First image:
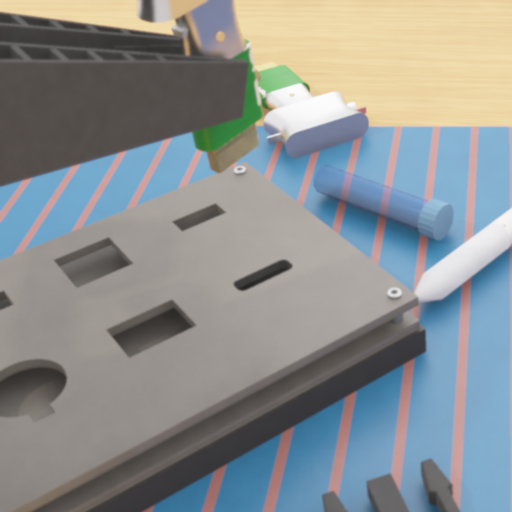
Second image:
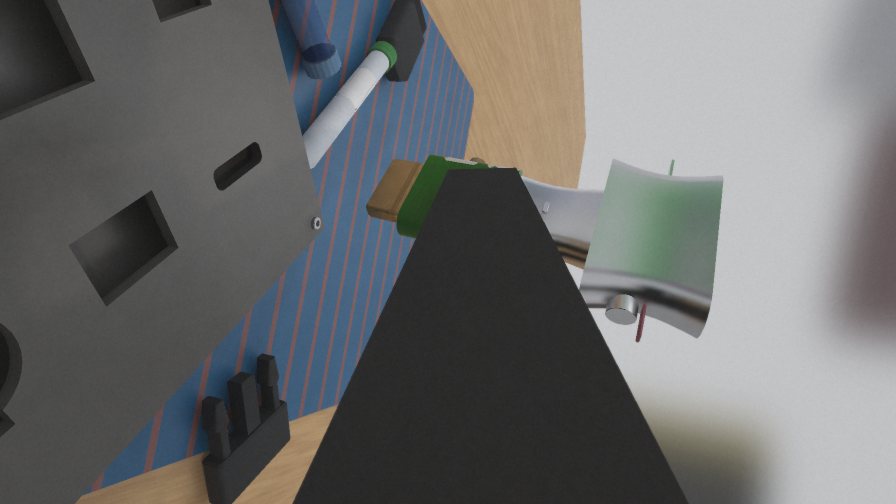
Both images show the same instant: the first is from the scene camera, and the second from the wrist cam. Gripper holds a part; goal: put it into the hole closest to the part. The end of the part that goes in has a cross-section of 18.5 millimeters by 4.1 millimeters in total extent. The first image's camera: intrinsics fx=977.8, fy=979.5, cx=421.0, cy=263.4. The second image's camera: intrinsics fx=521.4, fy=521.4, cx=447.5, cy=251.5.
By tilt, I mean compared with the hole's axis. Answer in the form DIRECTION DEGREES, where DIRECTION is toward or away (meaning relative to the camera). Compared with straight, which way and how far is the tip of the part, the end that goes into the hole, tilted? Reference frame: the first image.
away 4
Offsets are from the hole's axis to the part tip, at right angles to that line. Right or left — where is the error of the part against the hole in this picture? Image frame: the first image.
Left
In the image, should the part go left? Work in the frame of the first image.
No
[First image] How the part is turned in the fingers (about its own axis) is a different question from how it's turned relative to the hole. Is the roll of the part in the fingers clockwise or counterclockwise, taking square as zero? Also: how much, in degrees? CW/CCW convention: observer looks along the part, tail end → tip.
counterclockwise, 16°
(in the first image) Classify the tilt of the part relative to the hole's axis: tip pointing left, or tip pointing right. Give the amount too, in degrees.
right, 1°
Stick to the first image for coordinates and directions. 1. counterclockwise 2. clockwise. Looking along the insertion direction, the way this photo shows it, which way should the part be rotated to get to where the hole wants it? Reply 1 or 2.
2
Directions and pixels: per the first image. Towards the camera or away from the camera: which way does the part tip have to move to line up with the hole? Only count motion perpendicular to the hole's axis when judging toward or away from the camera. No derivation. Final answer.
away
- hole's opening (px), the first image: (263, 275)
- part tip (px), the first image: (235, 157)
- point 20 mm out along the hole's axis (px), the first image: (254, 225)
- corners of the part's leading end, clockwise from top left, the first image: (210, 169), (250, 141), (259, 145), (219, 174)
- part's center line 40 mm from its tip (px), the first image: (211, 38)
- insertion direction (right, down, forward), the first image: [0.04, 0.79, 0.61]
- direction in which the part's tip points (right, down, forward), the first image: [0.04, 0.75, 0.66]
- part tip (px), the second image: (381, 186)
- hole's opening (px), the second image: (239, 165)
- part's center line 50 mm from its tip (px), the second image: (575, 224)
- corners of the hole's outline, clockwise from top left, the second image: (211, 172), (257, 139), (263, 159), (219, 193)
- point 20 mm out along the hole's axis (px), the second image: (298, 172)
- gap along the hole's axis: 47 mm
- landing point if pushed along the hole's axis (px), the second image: (233, 169)
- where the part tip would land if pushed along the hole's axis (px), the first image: (256, 278)
